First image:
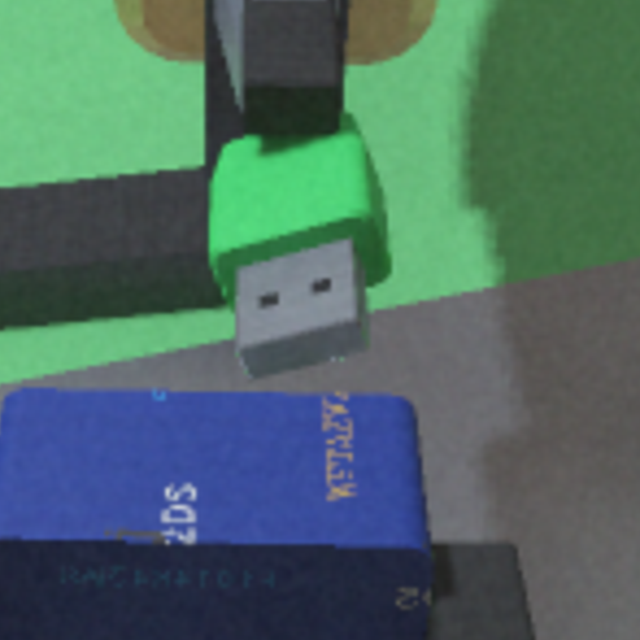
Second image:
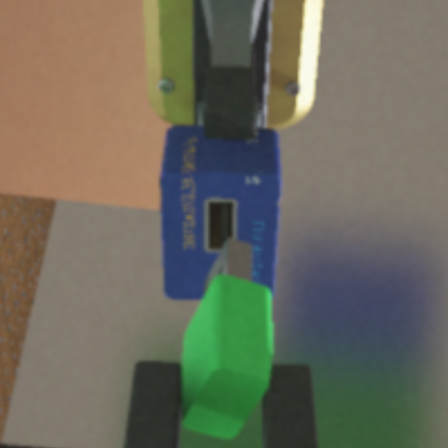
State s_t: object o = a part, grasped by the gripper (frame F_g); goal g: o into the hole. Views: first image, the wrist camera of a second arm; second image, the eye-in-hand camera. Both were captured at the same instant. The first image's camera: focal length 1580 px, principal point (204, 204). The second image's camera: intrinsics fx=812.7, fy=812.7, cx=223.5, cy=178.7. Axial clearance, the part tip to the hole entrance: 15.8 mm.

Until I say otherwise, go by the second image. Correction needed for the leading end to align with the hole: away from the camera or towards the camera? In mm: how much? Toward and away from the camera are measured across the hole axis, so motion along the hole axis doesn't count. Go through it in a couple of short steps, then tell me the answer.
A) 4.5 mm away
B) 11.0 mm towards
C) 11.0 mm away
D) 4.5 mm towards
The second image: leading end at (227, 263), hole at (220, 226)
The first image: leading end at (303, 350), hole at (254, 487)
Let g be the gap along the axis, d the offset away from the second image's camera, and s the offset to the right in the second image
s ≈ 1.5 mm
In the second image it looks 6.7 mm out along the axis: 0.64 g + 0.77 d - 0.01 s = 6.7
In the first image it looks 4.5 mm across the axis (right is positive): -1.0 d + 0.01 s = 4.5
Solving: g = 15.9 mm, d = -4.5 mm
=> A
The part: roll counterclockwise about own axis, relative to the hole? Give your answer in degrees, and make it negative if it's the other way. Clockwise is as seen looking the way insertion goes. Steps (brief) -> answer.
Across its leading end, its midline runs from (215, 260) to (239, 267)
Matched to the hole, that would run from (215, 263) to (240, 263)
So it's rolled about 21° clockwise
=> -21
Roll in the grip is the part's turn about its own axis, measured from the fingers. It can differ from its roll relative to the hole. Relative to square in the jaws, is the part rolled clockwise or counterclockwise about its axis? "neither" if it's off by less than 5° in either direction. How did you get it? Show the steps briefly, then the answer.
Across its leading end, its midline runs from (215, 260) to (239, 267)
Square in the fingers, that would run from (215, 263) to (240, 263)
So it's rolled about 21° clockwise
=> clockwise
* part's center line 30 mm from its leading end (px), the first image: (296, 162)
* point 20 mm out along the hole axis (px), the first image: (255, 331)
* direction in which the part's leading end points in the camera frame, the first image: [-0.03, 0.60, -0.80]
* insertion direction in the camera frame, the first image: [-0.03, 0.60, -0.80]
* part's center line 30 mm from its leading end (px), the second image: (224, 400)
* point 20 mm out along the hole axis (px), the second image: (218, 298)
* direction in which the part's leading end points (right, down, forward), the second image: [0.02, -0.59, 0.80]
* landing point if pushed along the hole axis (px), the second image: (228, 208)
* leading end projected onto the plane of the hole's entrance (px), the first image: (307, 476)
